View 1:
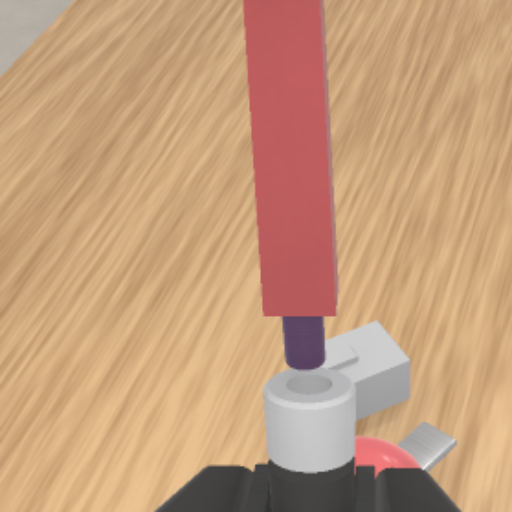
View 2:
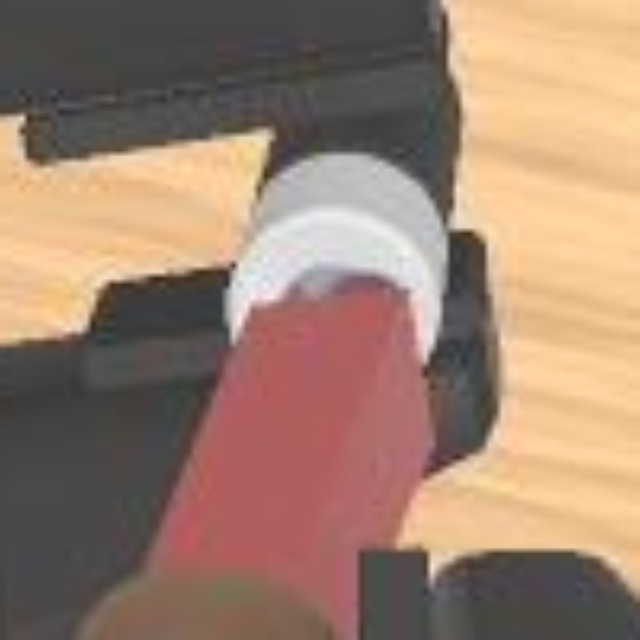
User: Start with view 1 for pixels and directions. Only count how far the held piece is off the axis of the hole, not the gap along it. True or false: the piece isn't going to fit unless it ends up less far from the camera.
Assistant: True
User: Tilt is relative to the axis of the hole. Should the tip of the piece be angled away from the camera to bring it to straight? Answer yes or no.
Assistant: no
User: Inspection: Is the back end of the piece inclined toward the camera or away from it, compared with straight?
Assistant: The back end is inclined 4.8° toward the camera.
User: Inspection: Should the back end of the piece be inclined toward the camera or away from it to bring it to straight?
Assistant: The back end should be inclined 4.8° away from the camera.
